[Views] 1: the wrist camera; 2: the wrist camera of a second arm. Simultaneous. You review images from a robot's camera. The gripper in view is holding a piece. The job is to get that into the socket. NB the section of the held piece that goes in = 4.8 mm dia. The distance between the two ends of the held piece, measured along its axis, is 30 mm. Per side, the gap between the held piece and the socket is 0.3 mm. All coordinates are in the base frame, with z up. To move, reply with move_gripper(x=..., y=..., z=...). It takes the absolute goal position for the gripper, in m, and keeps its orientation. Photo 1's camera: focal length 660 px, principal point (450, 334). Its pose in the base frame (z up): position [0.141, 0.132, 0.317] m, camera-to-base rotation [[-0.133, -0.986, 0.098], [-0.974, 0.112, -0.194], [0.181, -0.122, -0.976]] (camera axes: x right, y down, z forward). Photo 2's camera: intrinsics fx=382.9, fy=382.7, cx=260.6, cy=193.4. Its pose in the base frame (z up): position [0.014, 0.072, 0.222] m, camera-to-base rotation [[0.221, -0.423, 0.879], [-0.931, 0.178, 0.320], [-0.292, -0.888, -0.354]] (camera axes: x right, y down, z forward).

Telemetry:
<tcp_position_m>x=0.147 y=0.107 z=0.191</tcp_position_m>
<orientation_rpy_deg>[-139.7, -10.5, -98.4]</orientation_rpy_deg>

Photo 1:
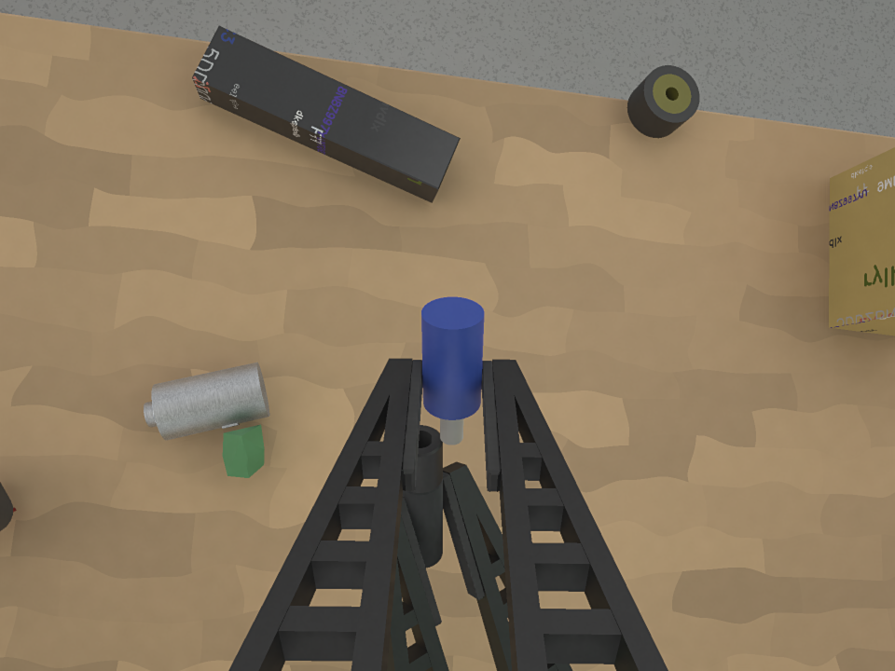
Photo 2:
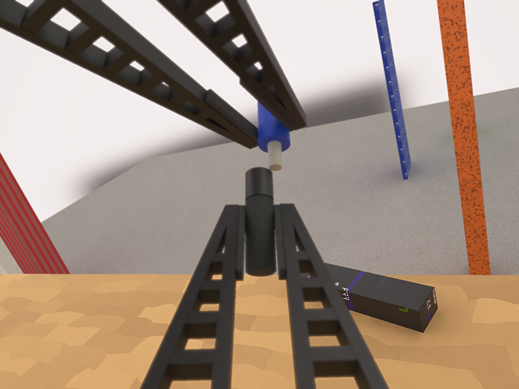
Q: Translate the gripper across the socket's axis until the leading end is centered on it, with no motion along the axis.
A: move_gripper(x=0.148, y=0.114, z=0.190)
